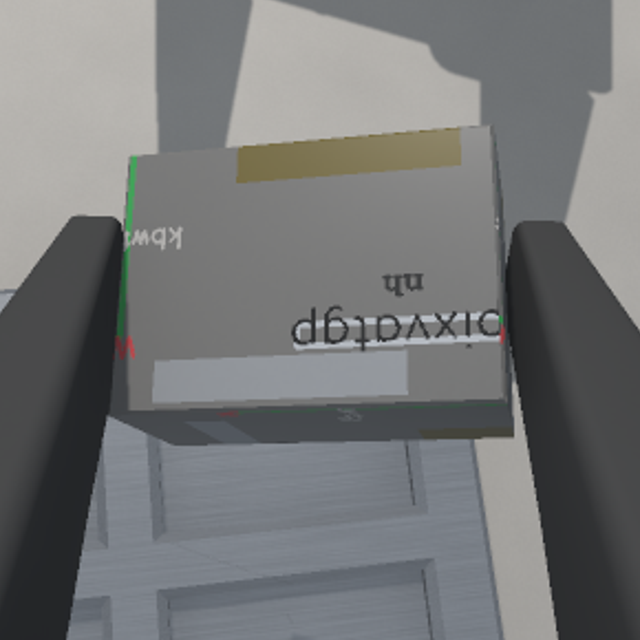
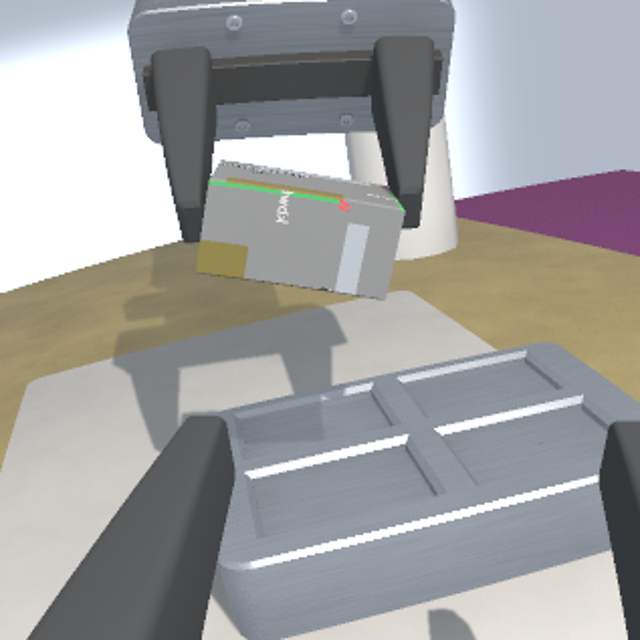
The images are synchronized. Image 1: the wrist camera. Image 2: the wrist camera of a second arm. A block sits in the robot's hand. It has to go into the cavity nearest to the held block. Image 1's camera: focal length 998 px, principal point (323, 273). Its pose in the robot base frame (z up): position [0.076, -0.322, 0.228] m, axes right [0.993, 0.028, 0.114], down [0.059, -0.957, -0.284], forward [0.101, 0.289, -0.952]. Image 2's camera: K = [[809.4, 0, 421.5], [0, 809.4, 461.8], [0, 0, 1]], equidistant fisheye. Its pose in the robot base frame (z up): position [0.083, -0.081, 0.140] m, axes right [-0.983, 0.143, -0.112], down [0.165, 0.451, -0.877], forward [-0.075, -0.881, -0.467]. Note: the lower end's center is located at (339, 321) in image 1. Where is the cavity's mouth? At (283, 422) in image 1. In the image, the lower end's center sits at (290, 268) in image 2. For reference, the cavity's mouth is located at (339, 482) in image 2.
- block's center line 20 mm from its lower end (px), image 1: (307, 276)
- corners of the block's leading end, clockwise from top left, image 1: (191, 223), (499, 201), (511, 435), (178, 443)
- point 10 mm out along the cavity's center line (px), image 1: (287, 415)
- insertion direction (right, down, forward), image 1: [-0.11, 0.28, 0.95]
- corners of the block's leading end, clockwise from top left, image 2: (209, 241), (370, 265), (383, 300), (197, 273)
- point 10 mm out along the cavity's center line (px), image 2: (333, 452)
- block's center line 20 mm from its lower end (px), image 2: (304, 193)
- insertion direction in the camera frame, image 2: [0.11, 0.88, 0.47]
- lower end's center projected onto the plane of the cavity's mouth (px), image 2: (331, 491)
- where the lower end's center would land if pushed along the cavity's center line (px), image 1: (297, 399)
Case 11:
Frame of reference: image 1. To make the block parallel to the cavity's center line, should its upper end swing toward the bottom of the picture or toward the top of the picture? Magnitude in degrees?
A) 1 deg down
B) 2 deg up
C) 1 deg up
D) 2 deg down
D
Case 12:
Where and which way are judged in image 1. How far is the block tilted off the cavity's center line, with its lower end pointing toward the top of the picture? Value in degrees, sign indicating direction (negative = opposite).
-2
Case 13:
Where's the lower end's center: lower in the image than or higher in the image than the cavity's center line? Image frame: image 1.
higher
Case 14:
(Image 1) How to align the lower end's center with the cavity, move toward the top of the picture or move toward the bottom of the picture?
down
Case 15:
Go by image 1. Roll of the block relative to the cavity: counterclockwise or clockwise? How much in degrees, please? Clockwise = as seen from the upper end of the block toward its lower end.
clockwise, 7 deg
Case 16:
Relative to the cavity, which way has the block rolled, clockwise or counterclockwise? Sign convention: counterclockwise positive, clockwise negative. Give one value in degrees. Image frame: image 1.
-7
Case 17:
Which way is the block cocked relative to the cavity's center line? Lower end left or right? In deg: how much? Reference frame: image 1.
right, 19 deg
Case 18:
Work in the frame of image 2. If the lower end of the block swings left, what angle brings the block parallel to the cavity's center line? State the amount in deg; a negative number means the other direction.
-19
